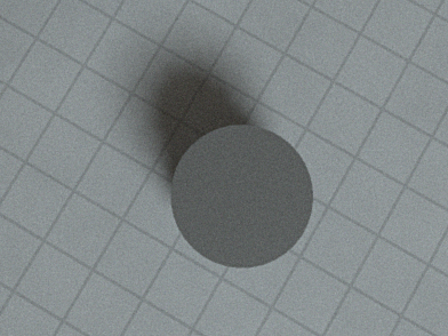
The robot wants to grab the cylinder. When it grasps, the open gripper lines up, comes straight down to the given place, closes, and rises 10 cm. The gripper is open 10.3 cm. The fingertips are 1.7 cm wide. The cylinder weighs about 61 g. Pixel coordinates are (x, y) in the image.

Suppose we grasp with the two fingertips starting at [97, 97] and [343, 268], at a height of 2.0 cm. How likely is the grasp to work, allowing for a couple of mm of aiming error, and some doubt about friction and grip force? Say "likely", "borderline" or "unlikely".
likely
